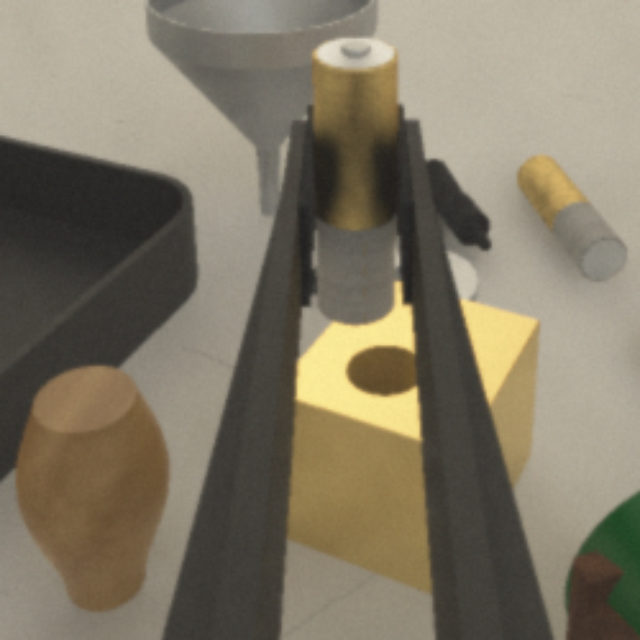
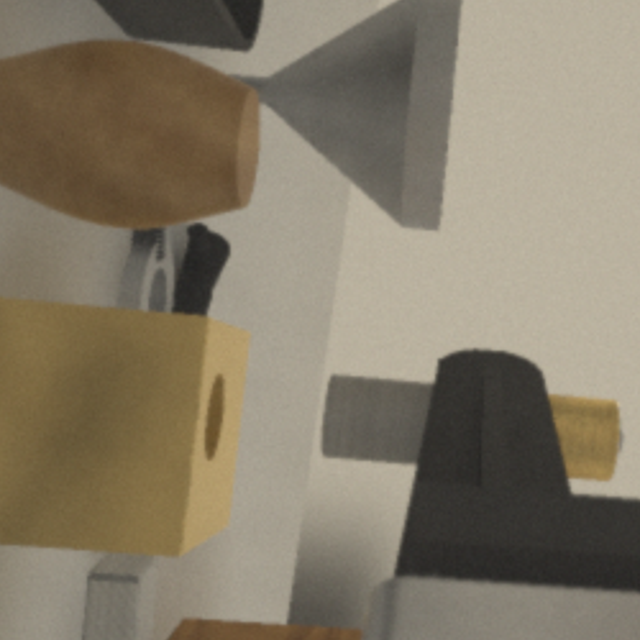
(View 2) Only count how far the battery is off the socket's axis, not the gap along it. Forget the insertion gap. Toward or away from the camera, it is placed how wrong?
Too much toward the camera

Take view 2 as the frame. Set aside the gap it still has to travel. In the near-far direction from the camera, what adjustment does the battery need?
Move it farther from the camera.

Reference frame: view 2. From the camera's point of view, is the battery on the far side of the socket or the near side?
The near side

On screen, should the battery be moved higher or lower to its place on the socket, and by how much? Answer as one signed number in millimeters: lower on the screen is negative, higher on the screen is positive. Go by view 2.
-2 mm
